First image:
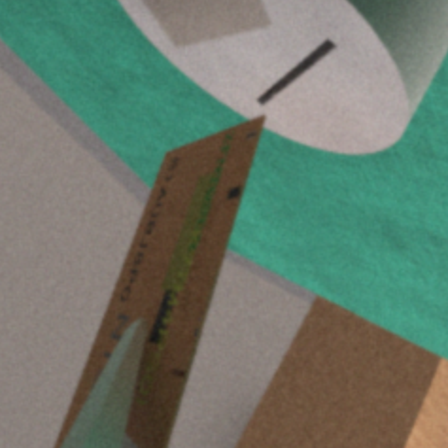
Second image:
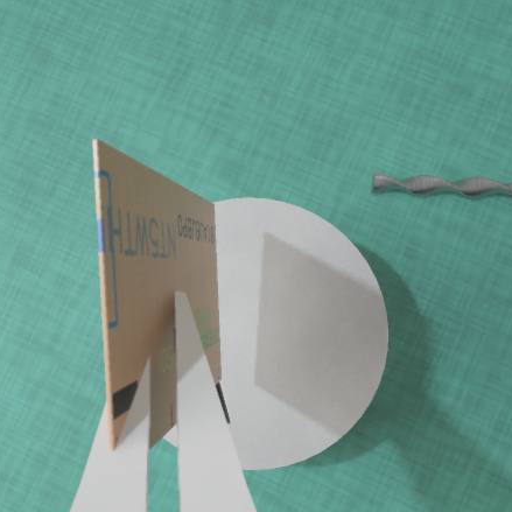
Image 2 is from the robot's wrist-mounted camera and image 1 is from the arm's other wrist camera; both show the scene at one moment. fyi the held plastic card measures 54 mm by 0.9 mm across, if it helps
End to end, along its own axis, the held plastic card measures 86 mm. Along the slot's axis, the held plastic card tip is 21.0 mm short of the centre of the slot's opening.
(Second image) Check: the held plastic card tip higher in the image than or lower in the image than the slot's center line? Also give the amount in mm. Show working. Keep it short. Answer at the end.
Leading end at (216, 292), slot at (206, 345)
Gap along the axis ≈ 21.0 mm
Pushed straight in, it lands at (214, 300)
Its miss has a component of 45.0 px up in the image
Scale that way ≈ 2.88 px/mm
Offset = 45.0 / 2.88 = 15.6 mm
=> higher, 15.6 mm
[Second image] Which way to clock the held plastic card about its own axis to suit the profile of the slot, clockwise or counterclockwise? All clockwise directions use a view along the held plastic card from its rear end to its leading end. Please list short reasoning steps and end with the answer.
Across its leading end, its midline runs from (213, 208) to (220, 374)
Matched to the slot, that would run from (194, 212) to (239, 372)
So it's rolled about 14° clockwise
=> counterclockwise
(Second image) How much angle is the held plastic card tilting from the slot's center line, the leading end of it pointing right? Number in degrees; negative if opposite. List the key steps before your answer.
Leading end at (216, 292)
50 mm back along its center line: (170, 301)
If it were straight, that would be at (225, 263)
The difference has a component of 55.5 px left
At about 4.59 px/mm, that's 55.5 / 4.59 = 12.1 mm
Its rear end leans asin(12.1 / 50) = 14° that way, so its leading end points right
=> 14
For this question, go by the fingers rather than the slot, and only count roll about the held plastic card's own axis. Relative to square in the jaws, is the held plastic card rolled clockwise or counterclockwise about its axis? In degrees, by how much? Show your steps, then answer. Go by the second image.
Across its leading end, its midline runs from (213, 208) to (220, 374)
Square in the fingers, that would run from (217, 208) to (216, 374)
So it's rolled about 3° counterclockwise
=> counterclockwise, 3°
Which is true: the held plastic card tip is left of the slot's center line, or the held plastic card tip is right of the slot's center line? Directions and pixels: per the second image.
right
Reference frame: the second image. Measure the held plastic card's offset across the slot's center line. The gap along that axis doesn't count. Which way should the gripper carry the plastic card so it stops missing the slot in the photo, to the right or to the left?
It should carry it to the left.
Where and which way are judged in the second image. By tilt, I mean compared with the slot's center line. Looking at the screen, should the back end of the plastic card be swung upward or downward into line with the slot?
upward
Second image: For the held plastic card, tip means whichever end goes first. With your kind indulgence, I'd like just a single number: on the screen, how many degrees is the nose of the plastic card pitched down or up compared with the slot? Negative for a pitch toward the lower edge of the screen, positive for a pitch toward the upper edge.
+9°
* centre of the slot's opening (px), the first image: (289, 77)
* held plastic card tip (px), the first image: (209, 135)
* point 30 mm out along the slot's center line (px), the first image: (224, 171)
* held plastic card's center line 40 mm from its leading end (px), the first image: (155, 292)
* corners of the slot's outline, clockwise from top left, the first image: (255, 100), (327, 38), (336, 46), (262, 105)
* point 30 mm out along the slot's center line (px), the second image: (207, 342)
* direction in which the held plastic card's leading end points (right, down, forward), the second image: [0.30, -0.07, 0.95]
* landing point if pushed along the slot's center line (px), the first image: (253, 76)
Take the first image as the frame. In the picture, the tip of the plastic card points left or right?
left
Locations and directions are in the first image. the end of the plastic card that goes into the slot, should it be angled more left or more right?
right
